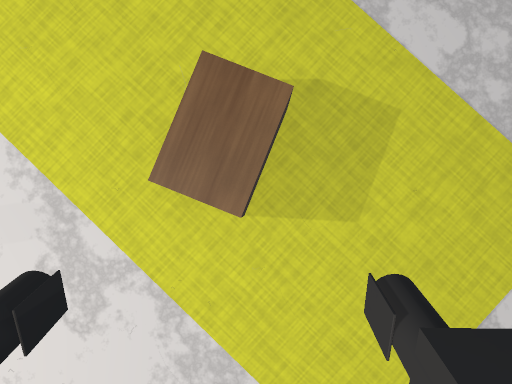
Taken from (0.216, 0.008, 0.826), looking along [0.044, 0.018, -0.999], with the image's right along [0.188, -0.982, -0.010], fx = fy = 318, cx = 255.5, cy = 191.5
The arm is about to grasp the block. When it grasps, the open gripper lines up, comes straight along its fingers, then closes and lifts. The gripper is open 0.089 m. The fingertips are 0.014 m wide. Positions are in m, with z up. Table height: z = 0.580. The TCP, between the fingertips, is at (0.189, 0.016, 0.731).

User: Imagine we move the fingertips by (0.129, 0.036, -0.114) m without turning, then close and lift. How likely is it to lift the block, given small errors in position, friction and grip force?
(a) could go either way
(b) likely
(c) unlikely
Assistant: c

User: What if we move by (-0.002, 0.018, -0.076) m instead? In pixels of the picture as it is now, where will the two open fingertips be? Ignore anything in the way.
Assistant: (117, 250) and (283, 252)

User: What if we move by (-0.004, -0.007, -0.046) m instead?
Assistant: (142, 274) and (346, 275)

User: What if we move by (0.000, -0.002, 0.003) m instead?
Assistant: (65, 294) and (377, 297)

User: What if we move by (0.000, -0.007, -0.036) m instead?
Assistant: (134, 270) and (352, 272)

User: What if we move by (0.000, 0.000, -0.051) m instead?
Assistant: (132, 261) and (328, 262)

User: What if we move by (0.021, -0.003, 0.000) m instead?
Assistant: (88, 221) and (387, 223)

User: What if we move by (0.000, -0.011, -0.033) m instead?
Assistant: (141, 273) and (365, 275)

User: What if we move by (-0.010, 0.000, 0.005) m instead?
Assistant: (44, 332) and (366, 335)
